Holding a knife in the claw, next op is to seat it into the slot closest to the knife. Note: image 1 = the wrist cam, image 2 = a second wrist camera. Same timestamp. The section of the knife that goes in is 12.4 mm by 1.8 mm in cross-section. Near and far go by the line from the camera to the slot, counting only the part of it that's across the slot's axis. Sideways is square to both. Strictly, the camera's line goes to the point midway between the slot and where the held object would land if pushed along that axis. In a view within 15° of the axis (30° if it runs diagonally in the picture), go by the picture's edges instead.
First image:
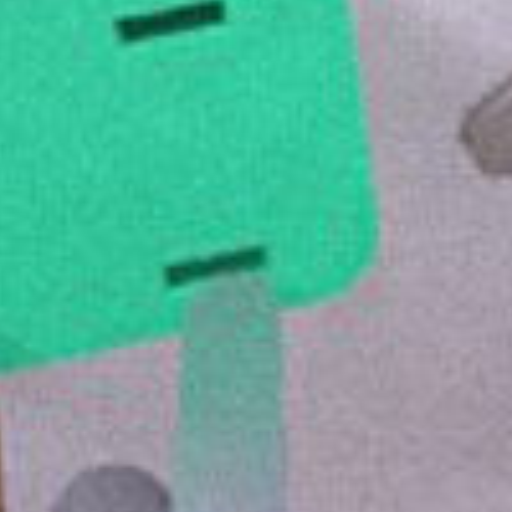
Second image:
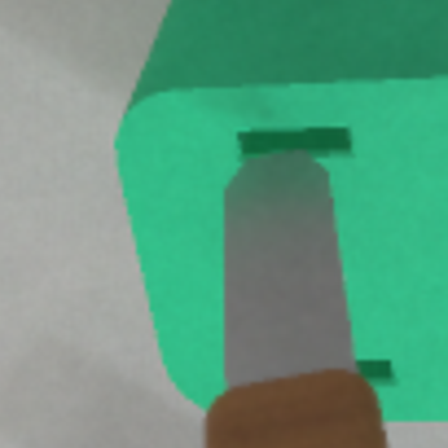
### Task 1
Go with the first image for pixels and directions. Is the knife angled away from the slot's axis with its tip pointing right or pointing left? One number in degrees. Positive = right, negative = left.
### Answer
+15
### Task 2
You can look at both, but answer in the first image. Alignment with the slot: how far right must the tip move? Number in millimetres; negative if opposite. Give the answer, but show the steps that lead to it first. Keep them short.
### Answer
Tip at (233, 275), slot at (217, 269)
Gap along the axis ≈ 3.0 mm
Pushed straight in, it lands at (229, 267)
Its miss has a component of 12.5 px right
Scale that way ≈ 7.39 px/mm
Offset = 12.5 / 7.39 = 1.7 mm
Answer: -1.7
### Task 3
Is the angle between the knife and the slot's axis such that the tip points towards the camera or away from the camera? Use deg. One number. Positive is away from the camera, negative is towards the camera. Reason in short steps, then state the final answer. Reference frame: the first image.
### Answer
Tip at (233, 275)
30 mm back along its center line: (231, 426)
If it were straight, that would be at (282, 380)
The difference has a component of 25.8 px away from the camera
At about 7.64 px/mm, that's 25.8 / 7.64 = 3.4 mm
Its tail end leans asin(3.4 / 30) = 7° that way, so its tip points towards the camera
Answer: -7
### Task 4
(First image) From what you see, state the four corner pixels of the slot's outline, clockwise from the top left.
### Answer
(164, 269), (265, 247), (268, 268), (169, 291)
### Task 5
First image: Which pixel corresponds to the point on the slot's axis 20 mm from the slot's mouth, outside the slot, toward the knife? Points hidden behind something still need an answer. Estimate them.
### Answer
(245, 333)
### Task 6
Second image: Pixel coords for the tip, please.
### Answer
(274, 157)
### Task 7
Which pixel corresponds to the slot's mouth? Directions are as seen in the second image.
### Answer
(293, 143)
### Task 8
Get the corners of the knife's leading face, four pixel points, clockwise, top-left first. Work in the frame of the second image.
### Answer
(245, 159), (302, 148), (304, 155), (247, 166)
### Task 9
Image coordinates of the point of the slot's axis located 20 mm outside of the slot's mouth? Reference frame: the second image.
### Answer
(265, 250)
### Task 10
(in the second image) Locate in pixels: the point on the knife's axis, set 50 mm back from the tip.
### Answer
(292, 393)
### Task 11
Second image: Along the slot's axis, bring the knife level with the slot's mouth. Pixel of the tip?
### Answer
(278, 142)
